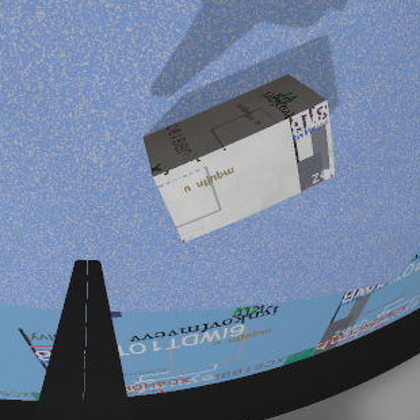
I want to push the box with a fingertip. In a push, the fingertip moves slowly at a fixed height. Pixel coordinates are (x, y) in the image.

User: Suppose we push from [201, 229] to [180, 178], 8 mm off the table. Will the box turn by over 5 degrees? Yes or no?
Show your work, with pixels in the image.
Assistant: In the image, it goes mostly up.
The center of mass is at [241, 156]. Projected to the push's height, it's at [233, 144].
The push's line passes left of the center of mass.
Pushing up, left of the center of mass, turns it clockwise.
Answer: Yes
